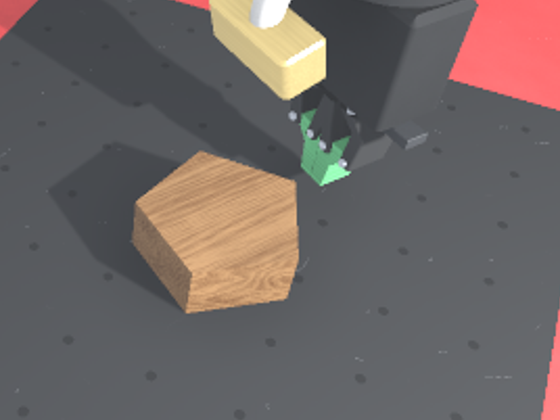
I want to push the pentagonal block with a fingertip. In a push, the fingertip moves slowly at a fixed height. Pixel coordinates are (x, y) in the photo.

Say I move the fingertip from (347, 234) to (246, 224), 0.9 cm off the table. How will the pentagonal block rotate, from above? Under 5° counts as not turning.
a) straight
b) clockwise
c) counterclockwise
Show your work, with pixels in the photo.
In the photo, it goes mostly left.
The center of mass is at (220, 231). Projected to the push's height, it's at (218, 240).
The push's line passes above the center of mass.
Pushing left, above the center of mass, turns it counterclockwise.
Answer: c
